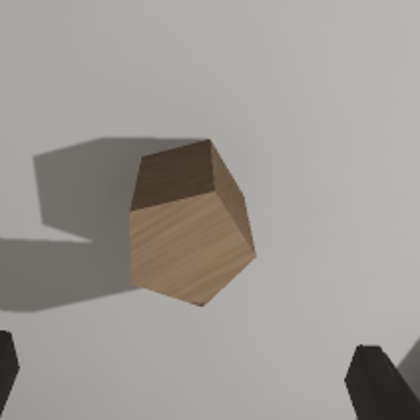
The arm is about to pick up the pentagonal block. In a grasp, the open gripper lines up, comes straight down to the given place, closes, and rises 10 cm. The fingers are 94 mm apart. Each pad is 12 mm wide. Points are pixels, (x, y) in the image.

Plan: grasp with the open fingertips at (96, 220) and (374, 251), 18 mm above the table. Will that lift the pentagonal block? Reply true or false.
true
